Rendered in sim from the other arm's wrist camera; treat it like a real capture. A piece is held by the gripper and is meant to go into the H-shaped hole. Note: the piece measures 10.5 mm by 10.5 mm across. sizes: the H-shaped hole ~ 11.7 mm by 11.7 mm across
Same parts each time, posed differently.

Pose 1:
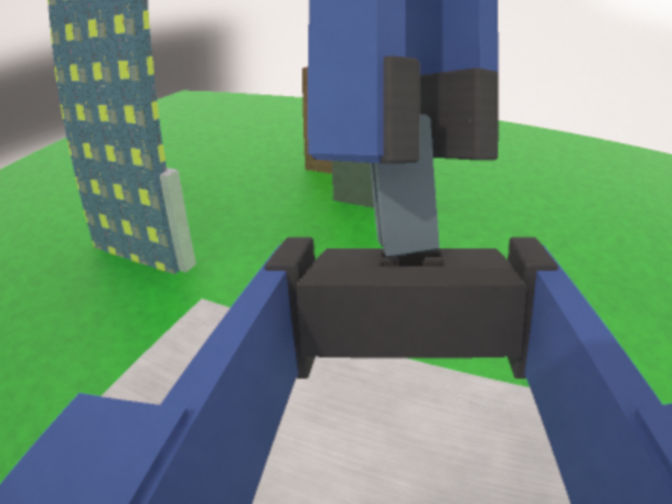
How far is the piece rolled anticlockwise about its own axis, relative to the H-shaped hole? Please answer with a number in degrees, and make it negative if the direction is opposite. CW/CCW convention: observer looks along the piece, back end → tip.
12.7

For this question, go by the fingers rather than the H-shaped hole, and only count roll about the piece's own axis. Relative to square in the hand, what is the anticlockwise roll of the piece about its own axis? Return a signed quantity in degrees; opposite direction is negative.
-26.5

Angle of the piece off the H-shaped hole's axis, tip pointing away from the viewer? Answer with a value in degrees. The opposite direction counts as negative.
5.3

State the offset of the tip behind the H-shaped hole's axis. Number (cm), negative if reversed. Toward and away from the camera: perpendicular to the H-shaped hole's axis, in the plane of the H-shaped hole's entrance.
0.17
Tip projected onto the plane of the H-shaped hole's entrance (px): [407, 256]
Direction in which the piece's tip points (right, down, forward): [0.08, 0.94, 0.32]

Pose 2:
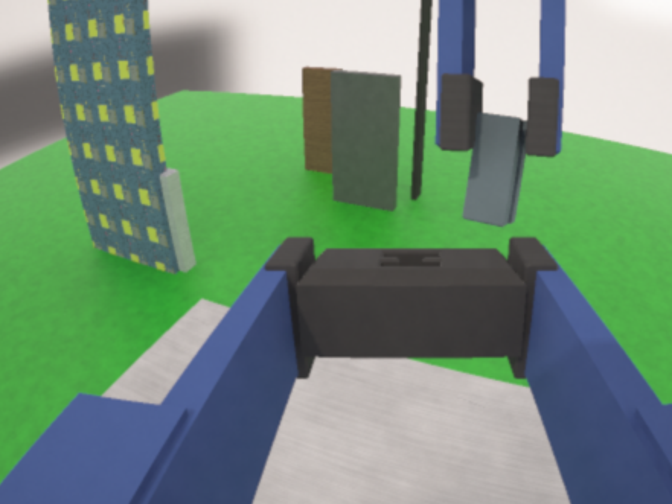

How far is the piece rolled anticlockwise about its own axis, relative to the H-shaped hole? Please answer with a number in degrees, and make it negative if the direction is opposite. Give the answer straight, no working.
-27.5

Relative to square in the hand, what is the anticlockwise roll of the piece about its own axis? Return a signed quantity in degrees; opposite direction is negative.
-12.9

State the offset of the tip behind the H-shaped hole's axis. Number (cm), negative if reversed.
2.45
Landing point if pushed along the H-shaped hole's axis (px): [488, 235]
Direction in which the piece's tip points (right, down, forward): [-0.13, 0.96, 0.24]

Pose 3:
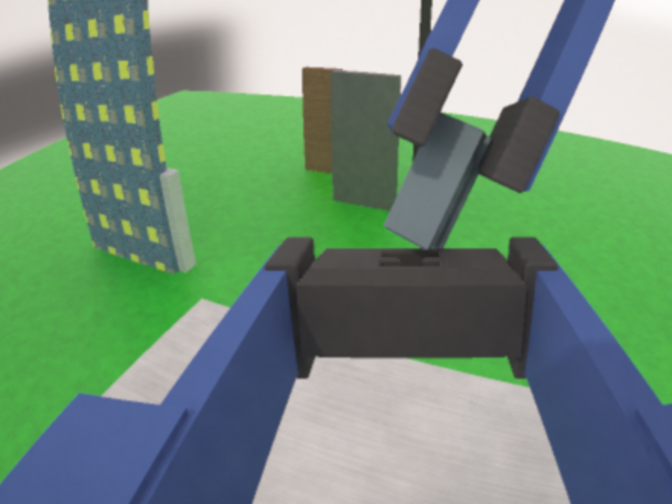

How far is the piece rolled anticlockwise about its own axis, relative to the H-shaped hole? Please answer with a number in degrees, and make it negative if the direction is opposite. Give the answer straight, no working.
-23.8

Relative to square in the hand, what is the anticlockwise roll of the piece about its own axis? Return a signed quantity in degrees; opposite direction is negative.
-23.8

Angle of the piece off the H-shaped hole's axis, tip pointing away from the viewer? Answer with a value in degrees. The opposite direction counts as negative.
-1.1

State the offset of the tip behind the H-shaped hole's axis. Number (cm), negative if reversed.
0.52
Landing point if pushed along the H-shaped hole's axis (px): [413, 252]
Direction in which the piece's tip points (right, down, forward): [-0.42, 0.89, 0.20]

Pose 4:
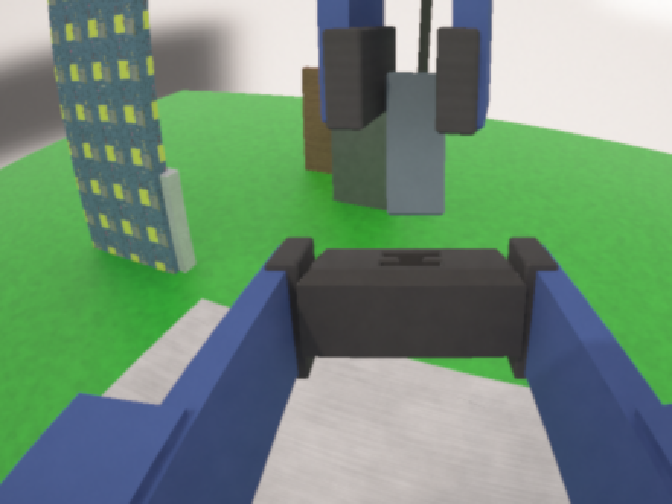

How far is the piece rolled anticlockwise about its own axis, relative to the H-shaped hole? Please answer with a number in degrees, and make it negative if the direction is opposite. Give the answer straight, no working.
0.5

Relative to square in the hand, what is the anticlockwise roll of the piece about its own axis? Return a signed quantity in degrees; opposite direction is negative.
11.2

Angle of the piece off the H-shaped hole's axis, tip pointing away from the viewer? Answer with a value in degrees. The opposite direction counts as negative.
-0.3

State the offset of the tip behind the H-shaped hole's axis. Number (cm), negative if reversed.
-0.17
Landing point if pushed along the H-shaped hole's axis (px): [415, 260]
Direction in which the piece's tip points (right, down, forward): [0.00, 0.97, 0.23]

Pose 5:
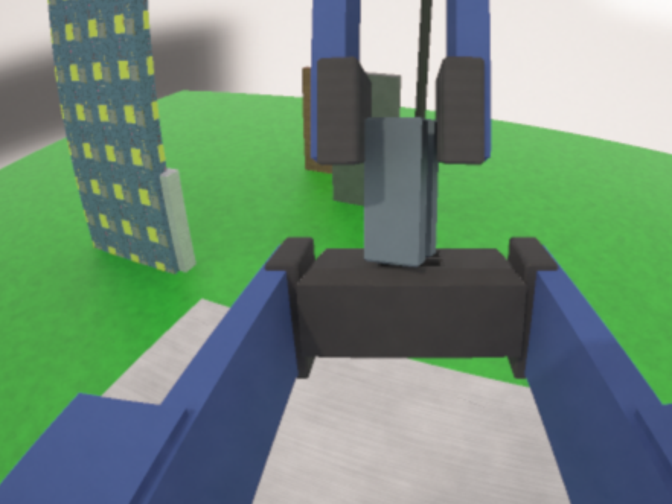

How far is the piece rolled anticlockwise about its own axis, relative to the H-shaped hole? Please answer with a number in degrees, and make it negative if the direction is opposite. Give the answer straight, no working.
-19.9

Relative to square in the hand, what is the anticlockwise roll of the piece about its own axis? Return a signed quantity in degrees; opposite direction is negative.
-19.9

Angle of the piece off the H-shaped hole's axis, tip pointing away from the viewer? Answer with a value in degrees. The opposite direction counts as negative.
0.0

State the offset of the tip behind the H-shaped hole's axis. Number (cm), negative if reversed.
-0.51
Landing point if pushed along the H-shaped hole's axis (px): [401, 264]
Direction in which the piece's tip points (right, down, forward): [-0.02, 0.97, 0.24]

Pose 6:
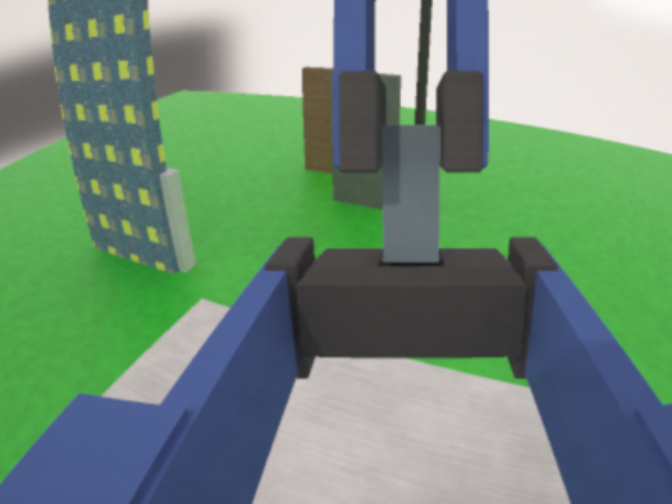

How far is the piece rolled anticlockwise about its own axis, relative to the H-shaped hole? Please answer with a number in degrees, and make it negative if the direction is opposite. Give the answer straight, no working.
0.0

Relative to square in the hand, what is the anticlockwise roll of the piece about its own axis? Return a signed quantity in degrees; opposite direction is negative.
0.0

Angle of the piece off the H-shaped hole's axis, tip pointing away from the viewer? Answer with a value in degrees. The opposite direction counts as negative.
0.0

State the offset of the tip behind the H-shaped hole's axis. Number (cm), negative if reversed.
0.00
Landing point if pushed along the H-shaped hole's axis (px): [411, 258]
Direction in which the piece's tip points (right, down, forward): [0.00, 0.97, 0.24]

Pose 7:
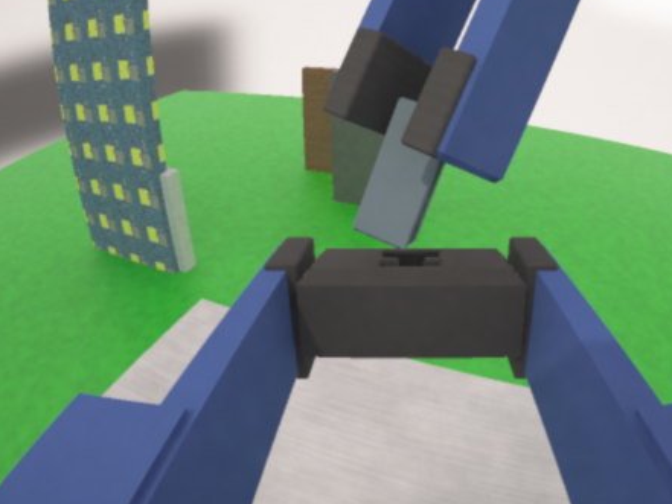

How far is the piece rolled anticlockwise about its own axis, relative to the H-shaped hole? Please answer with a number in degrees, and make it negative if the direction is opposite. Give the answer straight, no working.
-12.8

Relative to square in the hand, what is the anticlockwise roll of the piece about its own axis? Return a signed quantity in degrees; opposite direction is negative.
24.2

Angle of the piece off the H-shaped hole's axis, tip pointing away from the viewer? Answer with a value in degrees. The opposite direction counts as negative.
1.6

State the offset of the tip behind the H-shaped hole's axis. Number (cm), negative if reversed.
-0.16
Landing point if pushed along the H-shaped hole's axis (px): [385, 260]
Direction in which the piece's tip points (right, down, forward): [-0.35, 0.91, 0.24]

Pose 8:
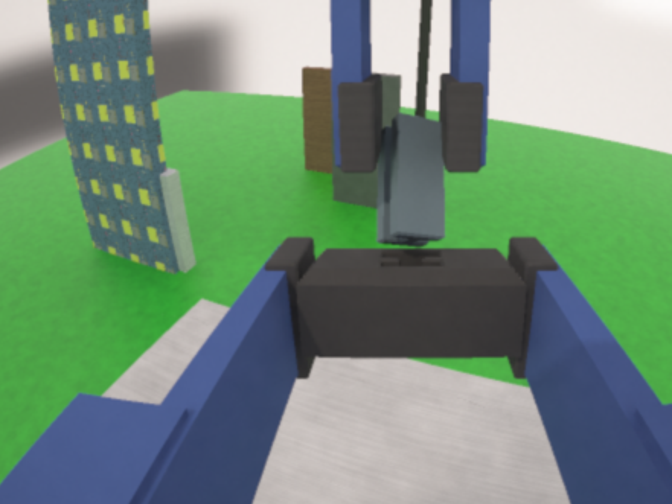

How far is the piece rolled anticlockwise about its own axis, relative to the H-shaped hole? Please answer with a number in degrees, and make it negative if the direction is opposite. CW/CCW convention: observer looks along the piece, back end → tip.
26.2

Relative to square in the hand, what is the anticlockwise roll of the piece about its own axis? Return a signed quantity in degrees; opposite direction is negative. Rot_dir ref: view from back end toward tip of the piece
26.2

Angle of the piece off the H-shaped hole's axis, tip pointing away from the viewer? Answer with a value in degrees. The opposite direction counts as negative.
-24.2

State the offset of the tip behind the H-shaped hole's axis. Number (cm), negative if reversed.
0.29
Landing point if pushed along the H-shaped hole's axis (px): [410, 254]
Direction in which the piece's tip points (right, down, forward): [0.00, 0.98, -0.18]
